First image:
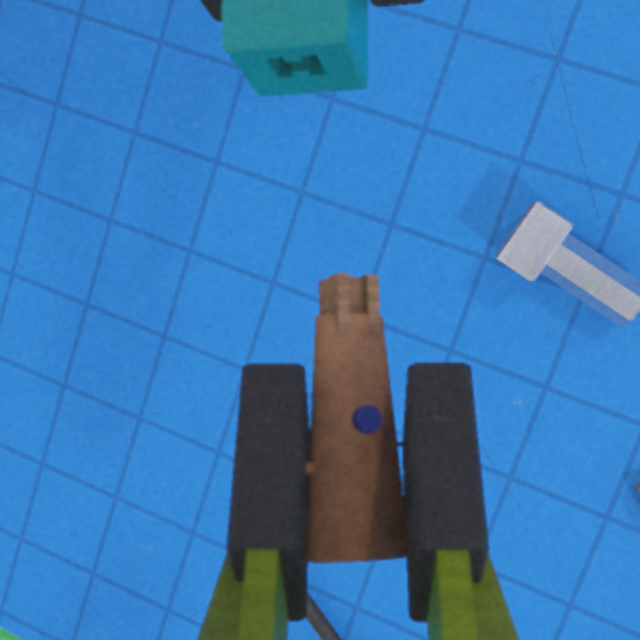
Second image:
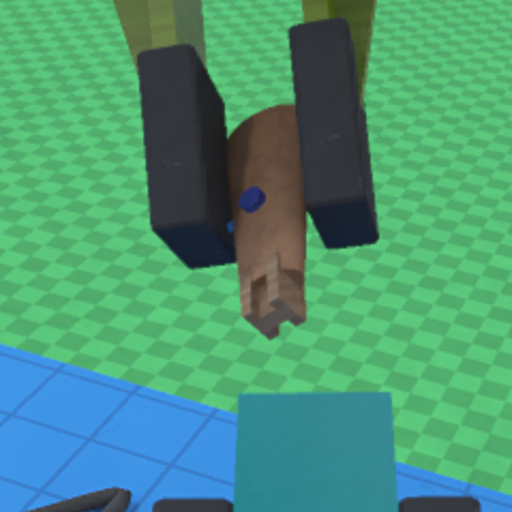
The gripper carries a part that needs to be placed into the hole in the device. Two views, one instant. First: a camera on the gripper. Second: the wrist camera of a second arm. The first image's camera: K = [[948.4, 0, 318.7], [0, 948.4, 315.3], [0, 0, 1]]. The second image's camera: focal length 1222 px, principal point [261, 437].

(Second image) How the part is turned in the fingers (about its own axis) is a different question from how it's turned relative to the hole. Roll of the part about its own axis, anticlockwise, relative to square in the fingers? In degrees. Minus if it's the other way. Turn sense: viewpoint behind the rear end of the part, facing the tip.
-26
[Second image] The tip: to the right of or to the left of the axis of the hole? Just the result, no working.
left
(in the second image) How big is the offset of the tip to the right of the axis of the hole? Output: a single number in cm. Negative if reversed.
-0.50
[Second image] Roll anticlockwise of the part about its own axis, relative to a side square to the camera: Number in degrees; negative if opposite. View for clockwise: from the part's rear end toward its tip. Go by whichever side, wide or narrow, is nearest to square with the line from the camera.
-36
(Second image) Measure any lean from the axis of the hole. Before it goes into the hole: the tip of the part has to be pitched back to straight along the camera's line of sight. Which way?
Toward the lens
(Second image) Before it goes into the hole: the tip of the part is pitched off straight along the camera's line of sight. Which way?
Away from the lens
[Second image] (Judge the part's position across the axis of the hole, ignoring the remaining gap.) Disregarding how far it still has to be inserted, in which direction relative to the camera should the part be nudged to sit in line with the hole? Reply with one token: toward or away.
toward
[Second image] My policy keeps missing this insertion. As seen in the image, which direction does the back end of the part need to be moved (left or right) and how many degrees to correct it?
Right, 2 degrees
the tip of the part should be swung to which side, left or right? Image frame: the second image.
left
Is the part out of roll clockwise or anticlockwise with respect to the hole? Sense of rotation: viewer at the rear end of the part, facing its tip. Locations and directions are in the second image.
clockwise
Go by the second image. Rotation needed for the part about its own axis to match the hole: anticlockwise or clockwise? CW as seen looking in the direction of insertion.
anticlockwise
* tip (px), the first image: [348, 278]
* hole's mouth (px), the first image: [296, 66]
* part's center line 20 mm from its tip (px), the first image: [353, 419]
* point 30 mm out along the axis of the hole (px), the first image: [296, 283]
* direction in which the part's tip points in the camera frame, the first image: [-0.03, -0.99, 0.17]
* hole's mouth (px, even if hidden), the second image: [313, 430]
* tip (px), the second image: [273, 319]
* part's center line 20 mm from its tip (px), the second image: [270, 218]
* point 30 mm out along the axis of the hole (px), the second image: [312, 252]
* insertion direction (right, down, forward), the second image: [-0.02, 0.77, -0.63]
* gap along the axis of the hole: 2.78 cm
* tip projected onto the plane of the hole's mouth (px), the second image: [270, 483]
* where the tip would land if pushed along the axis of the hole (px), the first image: [347, 89]
